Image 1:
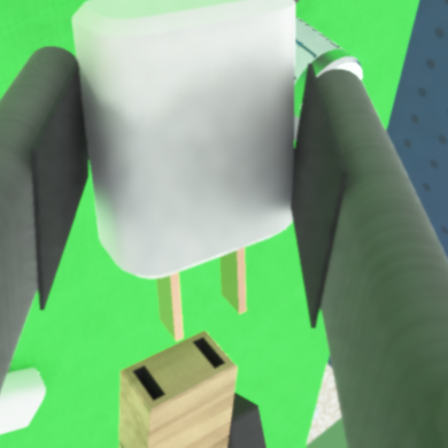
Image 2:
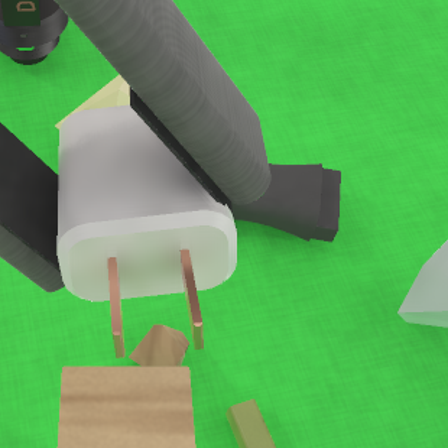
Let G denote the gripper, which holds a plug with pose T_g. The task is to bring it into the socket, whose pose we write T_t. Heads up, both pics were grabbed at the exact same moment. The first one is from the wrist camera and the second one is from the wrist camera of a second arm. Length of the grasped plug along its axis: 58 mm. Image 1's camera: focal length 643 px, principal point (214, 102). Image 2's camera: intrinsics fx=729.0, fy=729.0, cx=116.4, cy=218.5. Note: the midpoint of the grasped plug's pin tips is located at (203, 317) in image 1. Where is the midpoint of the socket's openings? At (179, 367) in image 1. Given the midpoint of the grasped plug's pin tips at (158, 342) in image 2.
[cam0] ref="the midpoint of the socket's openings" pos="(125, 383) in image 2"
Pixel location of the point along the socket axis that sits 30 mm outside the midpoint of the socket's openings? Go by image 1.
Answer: (189, 231)
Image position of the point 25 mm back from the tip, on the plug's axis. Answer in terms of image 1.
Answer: (196, 194)
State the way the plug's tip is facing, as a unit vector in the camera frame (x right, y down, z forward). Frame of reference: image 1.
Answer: [0.04, 0.93, 0.37]
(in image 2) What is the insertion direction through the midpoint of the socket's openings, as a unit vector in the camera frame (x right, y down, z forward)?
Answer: [0.00, 0.73, -0.68]
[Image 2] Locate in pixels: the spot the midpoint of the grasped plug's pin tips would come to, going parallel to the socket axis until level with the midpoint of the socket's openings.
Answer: (160, 387)
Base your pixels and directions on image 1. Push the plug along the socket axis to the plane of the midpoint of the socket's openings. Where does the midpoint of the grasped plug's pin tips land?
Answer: (200, 349)
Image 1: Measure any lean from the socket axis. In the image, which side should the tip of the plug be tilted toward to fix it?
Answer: Left
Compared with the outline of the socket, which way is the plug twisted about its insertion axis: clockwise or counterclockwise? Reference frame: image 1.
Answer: It's twisted clockwise.
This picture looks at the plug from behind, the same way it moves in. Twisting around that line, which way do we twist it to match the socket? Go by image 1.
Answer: Counterclockwise.
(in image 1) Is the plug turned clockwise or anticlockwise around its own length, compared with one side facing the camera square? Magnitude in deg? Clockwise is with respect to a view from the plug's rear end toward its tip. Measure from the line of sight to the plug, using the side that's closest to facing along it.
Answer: 27 degrees anticlockwise
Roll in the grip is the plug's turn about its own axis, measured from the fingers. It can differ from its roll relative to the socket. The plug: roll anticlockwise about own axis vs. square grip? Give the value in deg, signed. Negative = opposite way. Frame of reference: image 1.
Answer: 30
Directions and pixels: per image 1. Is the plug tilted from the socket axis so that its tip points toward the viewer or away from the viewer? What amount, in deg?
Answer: 4 degrees toward
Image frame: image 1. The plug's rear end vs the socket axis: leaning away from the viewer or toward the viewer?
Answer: away
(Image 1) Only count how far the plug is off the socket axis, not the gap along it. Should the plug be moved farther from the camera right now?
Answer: No
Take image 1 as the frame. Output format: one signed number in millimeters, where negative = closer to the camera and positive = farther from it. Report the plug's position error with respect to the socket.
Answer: 4.3
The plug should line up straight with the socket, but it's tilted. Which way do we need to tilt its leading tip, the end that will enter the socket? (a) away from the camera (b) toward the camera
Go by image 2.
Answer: a
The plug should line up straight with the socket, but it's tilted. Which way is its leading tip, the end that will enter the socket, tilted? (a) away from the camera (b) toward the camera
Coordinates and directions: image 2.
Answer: b
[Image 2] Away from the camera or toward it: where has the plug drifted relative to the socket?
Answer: Away from it
